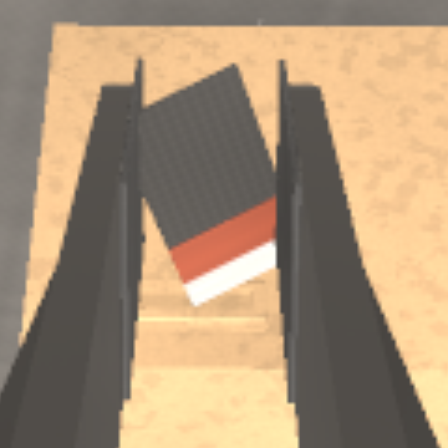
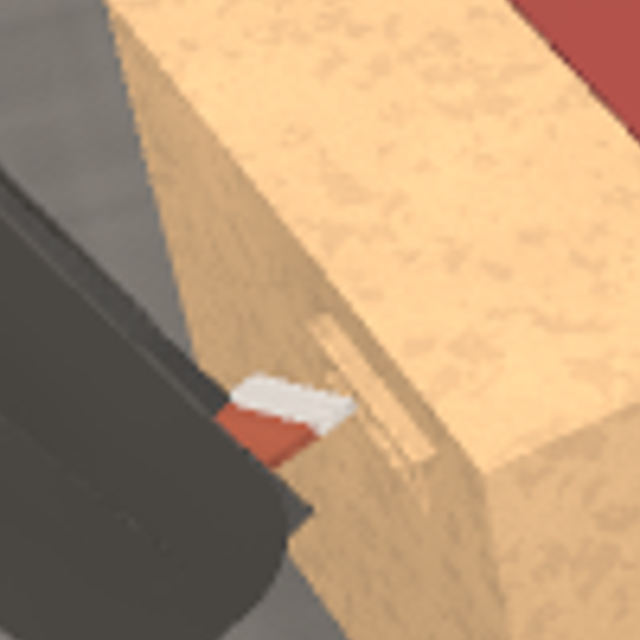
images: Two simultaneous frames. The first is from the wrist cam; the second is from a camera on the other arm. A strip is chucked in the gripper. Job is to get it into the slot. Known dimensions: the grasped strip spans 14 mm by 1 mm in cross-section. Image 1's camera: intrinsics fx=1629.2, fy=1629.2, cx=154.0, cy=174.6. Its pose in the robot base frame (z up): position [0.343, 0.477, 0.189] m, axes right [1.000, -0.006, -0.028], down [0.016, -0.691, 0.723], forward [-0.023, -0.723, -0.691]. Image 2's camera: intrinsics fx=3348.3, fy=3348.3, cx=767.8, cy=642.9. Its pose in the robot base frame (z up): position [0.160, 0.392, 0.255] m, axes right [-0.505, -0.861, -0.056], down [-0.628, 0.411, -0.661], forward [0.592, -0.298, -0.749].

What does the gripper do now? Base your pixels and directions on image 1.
Swing the strip's tail end 15.7 degrees right, pivoting on its tip. Twist it 22.2 degrees clockwise, as seen from its tail end. Move the strip 7 mm left and 2 mm closer to the camera. Then push it straight in.

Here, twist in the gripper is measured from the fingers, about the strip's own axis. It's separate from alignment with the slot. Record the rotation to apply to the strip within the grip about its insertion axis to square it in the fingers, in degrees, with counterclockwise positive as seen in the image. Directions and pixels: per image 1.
-22.2°

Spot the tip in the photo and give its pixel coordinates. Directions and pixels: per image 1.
(247, 276)

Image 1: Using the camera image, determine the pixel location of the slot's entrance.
(183, 298)

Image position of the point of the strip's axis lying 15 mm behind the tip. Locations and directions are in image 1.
(212, 189)

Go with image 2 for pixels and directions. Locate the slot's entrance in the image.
(365, 419)

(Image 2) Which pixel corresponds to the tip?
(305, 391)

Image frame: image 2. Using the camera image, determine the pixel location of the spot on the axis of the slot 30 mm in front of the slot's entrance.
(13, 577)

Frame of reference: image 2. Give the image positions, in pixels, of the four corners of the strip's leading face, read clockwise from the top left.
(255, 373), (352, 398), (357, 409), (260, 384)

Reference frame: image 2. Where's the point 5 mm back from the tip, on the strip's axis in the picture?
(258, 425)

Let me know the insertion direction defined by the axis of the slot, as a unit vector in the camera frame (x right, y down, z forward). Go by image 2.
[0.85, -0.42, 0.31]

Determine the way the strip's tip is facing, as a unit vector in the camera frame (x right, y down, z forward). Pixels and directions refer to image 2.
[0.68, -0.57, 0.46]

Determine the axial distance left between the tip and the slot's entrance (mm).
2

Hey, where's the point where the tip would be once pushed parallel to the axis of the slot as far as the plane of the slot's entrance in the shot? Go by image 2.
(327, 381)

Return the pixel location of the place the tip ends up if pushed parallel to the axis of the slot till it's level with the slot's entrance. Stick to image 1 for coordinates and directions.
(247, 287)
